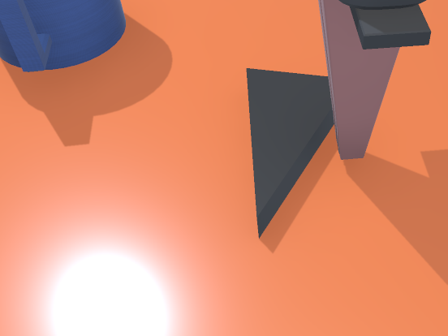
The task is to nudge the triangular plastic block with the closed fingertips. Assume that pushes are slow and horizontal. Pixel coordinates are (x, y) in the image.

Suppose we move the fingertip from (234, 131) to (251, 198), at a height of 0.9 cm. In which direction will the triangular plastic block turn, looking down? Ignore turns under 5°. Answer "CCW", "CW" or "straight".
straight
